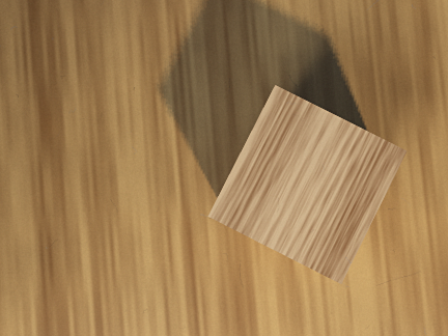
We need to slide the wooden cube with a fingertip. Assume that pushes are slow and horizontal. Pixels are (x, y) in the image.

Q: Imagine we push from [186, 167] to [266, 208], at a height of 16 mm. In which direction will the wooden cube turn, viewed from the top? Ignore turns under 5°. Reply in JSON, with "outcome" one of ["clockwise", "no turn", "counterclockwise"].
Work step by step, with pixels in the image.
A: In the image, it goes mostly right.
The center of mass is at [305, 186].
The push's line passes below the center of mass.
Pushing right, below the center of mass, turns it counterclockwise.
Answer: {"outcome": "counterclockwise"}
